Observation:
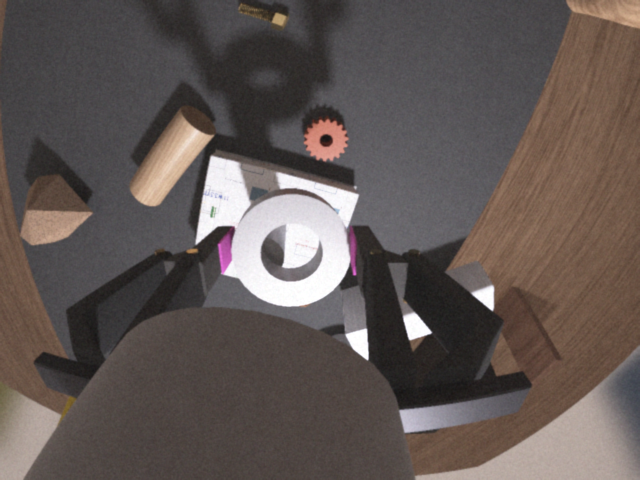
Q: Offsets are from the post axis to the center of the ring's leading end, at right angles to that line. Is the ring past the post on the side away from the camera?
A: No
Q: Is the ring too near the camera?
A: Yes
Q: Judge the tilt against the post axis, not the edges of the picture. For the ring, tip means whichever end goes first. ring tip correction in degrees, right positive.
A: 2
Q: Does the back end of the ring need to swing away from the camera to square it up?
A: Yes
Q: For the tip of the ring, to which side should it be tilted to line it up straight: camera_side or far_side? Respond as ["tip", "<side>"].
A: ["tip", "camera_side"]
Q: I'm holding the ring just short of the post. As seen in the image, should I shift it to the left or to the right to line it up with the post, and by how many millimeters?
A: To the left, 13.9 mm
